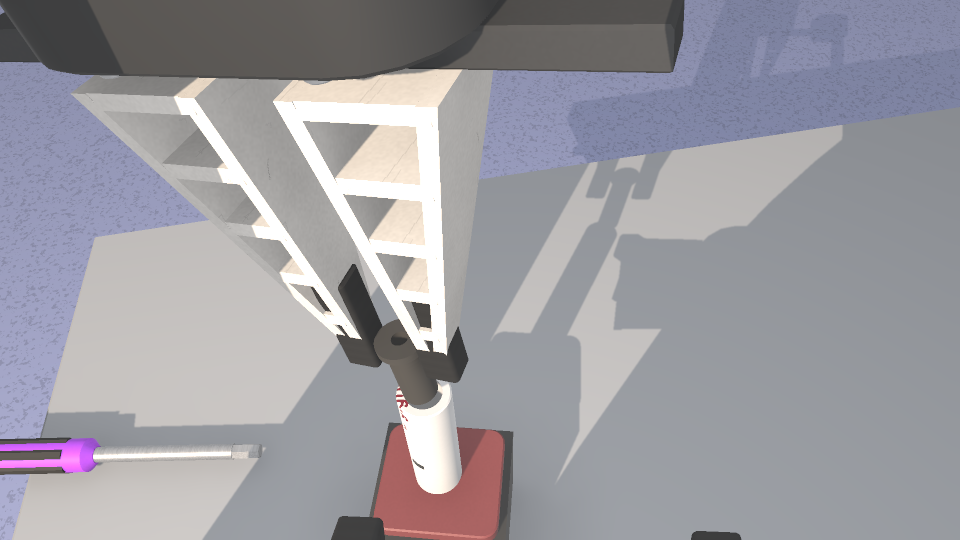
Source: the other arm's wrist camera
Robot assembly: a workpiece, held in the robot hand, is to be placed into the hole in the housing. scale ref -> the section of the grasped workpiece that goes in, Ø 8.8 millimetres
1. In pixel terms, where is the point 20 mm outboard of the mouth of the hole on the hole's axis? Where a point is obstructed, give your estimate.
(415, 347)
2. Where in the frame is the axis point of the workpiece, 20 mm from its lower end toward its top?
(399, 338)
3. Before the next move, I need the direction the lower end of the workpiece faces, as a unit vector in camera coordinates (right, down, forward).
[0.17, 0.69, 0.70]
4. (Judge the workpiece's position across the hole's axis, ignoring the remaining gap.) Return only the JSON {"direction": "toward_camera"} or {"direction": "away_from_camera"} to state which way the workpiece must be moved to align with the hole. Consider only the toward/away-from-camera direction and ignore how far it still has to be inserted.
{"direction": "away_from_camera"}
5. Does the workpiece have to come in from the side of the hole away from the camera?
No
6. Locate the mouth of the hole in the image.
(423, 392)
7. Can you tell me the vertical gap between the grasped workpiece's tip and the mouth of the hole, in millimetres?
4 mm
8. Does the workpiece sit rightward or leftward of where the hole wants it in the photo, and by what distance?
Leftward, 1 mm
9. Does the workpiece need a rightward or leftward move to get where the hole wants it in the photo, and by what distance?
Rightward, 1 mm
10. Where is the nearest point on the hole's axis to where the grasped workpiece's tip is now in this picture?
(422, 383)
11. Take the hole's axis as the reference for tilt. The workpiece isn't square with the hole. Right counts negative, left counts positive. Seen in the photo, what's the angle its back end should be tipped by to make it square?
-7°
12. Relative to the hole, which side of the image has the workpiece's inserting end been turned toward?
Right
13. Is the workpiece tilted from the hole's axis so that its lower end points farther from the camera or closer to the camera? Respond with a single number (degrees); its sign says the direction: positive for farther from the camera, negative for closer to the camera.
-5
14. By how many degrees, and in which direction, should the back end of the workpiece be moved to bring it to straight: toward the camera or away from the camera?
5°, toward the camera
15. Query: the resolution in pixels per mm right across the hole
4.0
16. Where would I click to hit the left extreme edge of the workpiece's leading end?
(403, 394)
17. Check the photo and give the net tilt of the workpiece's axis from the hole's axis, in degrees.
9°
